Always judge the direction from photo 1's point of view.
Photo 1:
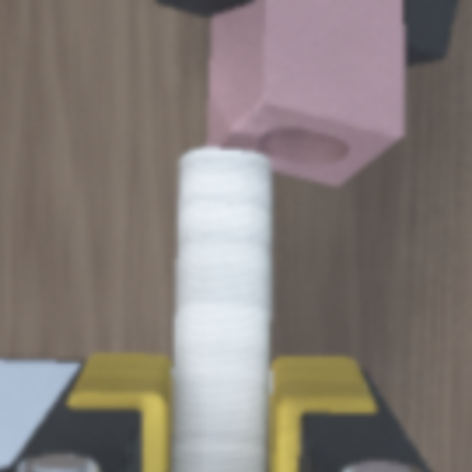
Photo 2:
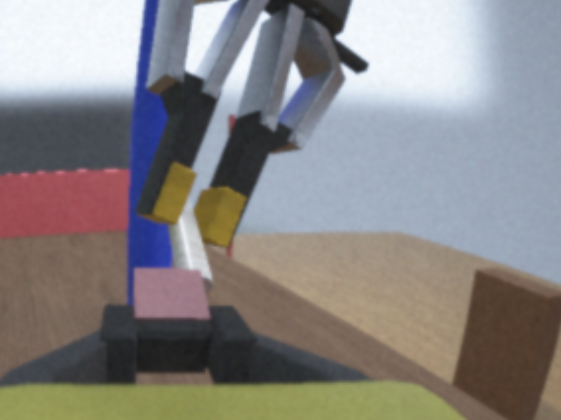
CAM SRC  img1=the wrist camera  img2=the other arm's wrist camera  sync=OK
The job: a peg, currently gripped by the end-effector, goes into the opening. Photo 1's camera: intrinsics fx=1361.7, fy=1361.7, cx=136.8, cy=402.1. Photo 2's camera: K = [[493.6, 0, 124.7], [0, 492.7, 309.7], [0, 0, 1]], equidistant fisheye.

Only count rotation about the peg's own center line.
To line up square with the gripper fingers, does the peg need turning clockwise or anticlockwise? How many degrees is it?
anticlockwise, 9°
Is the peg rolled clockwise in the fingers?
yes
